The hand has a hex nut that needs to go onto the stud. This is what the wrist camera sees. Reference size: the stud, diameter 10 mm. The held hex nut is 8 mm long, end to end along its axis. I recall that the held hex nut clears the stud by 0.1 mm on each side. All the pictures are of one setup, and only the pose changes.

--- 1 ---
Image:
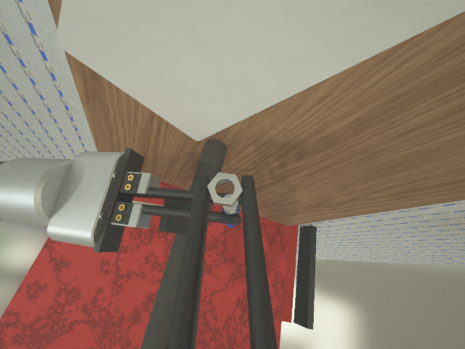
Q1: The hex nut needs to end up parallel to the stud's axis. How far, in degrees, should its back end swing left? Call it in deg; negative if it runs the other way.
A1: 0
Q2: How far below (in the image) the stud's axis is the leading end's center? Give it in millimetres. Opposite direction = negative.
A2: -3.5

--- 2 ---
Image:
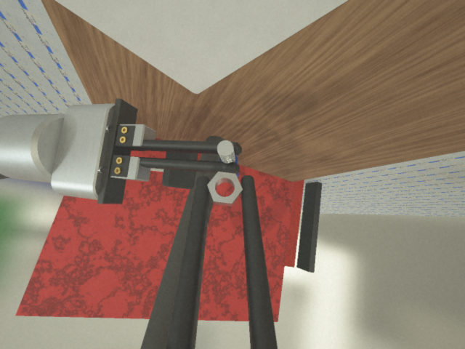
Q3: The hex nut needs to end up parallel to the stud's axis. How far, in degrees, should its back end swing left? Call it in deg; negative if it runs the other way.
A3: 2
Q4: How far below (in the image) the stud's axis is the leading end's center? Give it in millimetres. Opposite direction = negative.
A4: 24.8
